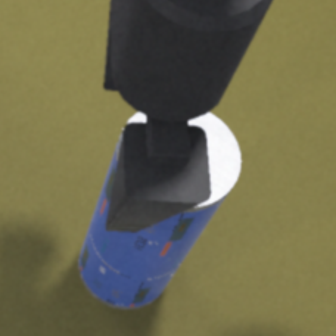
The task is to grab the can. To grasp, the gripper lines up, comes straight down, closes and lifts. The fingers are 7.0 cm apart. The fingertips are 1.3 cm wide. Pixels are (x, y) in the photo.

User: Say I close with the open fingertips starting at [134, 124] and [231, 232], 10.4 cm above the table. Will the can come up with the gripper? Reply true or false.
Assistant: true
